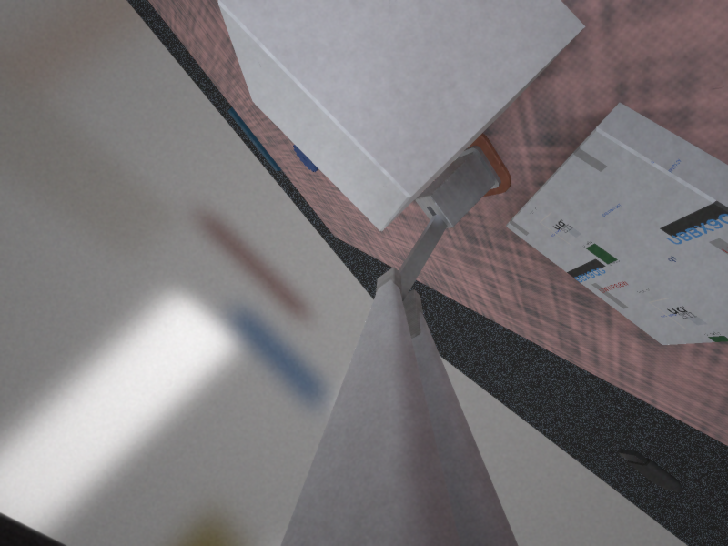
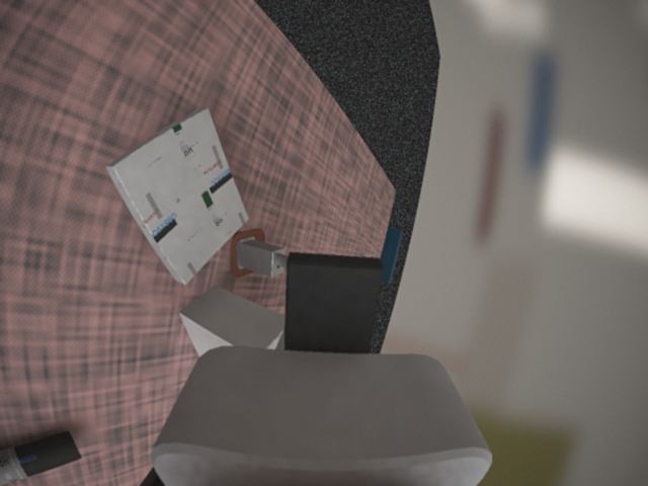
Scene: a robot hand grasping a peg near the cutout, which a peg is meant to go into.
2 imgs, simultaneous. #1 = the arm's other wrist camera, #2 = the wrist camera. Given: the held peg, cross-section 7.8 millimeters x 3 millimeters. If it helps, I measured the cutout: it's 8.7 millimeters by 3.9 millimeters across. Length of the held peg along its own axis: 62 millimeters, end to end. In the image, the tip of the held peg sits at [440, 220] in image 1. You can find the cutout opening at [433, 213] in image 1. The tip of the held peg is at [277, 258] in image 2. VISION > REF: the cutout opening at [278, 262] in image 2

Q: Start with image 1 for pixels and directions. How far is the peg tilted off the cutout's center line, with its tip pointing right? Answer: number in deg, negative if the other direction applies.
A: -9
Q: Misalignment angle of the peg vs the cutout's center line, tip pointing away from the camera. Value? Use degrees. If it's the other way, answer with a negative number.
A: 18
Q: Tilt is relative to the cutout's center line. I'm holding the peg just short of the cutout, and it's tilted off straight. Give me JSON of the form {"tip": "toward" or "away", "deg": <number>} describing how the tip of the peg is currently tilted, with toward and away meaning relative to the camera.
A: {"tip": "away", "deg": 18}
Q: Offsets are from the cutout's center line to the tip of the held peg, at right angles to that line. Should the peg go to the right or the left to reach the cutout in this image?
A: The left
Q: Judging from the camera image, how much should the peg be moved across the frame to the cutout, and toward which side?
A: 5 mm toward the left
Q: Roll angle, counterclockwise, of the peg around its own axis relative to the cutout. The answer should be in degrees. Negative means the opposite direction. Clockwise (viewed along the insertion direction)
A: 2
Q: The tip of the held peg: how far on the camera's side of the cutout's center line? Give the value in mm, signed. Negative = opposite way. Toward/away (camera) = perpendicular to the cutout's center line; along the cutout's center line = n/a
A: 1
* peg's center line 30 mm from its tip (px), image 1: [412, 266]
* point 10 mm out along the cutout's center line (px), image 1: [419, 227]
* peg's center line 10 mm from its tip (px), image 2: [285, 262]
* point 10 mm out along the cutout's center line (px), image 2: [290, 266]
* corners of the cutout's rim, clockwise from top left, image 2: [277, 257], [280, 256], [279, 267], [276, 269]
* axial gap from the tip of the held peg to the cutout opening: 1 mm
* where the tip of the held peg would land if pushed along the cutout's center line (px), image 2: [276, 258]
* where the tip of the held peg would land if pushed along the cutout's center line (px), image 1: [441, 219]
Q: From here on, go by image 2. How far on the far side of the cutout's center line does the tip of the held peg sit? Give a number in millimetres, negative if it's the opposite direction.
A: -4
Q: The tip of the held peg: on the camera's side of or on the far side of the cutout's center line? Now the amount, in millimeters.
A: camera's side, 4 mm
